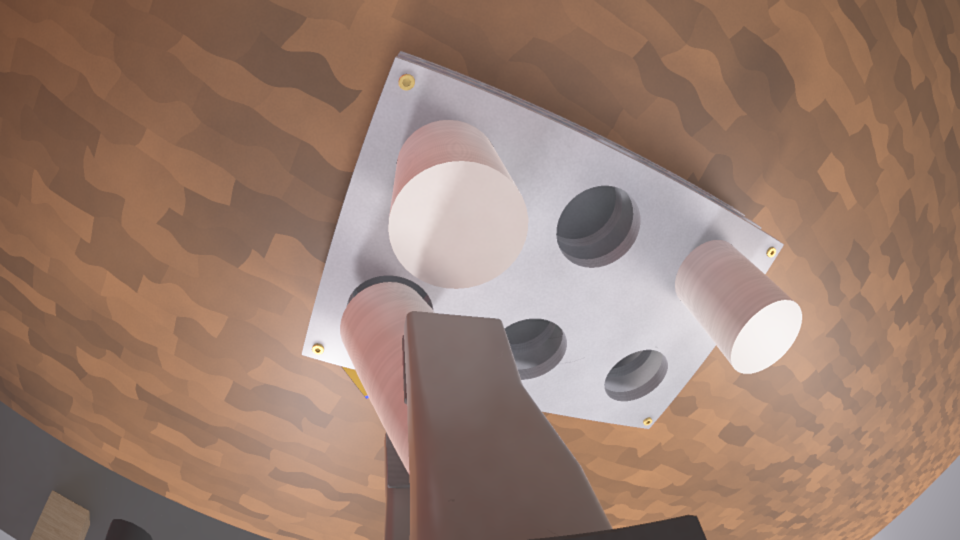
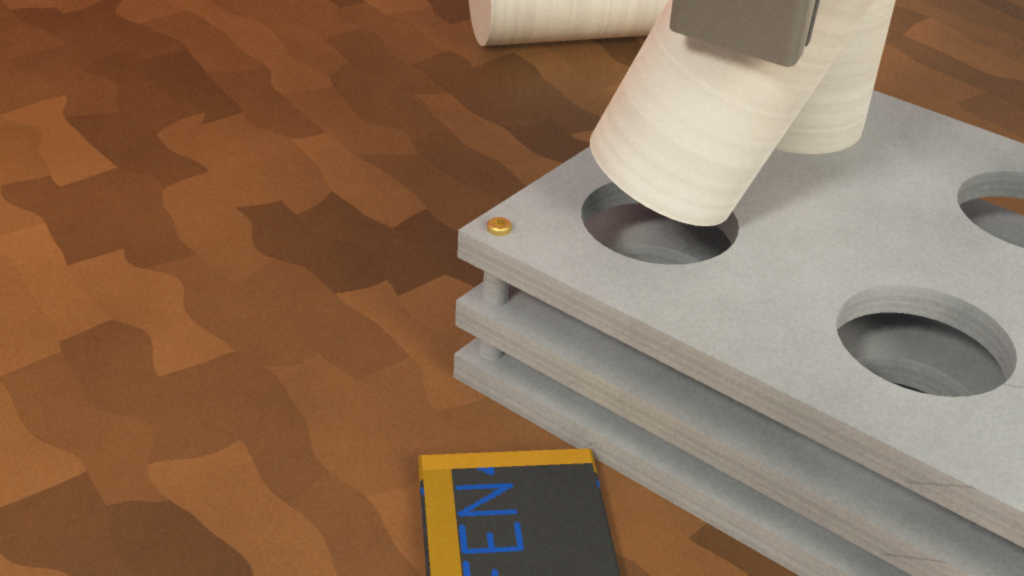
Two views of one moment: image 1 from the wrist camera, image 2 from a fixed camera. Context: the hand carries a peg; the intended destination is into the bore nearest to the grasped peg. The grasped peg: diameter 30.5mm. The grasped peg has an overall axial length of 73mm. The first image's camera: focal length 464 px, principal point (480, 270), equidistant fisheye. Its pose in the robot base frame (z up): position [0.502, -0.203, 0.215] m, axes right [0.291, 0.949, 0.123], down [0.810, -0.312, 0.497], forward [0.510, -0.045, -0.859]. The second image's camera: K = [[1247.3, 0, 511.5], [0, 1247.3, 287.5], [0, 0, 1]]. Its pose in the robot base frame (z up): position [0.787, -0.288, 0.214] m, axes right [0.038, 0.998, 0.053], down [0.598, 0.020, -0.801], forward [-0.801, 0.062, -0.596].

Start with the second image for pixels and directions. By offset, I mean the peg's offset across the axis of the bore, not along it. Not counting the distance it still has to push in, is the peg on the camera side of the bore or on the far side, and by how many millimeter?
On the far side, 2 mm.

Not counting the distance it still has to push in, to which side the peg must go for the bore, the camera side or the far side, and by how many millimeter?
To the camera side, 2 mm.

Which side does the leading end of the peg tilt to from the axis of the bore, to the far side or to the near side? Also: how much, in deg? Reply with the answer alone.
4° to the near side

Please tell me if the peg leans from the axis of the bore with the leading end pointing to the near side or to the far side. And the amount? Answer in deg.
4° to the near side

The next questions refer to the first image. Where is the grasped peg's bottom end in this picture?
(384, 324)

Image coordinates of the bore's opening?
(389, 313)

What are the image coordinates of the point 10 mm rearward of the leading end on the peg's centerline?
(394, 339)

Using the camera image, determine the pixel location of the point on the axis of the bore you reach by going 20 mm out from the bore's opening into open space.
(387, 349)

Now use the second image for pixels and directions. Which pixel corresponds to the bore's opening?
(659, 218)

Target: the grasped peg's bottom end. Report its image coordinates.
(660, 173)

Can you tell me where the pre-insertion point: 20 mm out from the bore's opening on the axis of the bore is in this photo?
(673, 128)

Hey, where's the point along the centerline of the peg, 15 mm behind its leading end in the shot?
(700, 110)

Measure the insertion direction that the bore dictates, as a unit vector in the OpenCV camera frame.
[-0.05, 0.80, 0.60]

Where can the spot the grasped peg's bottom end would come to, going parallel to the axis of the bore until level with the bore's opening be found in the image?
(655, 212)

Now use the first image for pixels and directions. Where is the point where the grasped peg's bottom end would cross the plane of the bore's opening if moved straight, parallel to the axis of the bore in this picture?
(385, 309)

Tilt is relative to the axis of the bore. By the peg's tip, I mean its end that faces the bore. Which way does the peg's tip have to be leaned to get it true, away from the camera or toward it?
Toward

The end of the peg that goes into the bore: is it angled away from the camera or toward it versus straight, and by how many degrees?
Away from the camera, 10°

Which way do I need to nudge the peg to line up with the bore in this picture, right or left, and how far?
Right, 1 mm
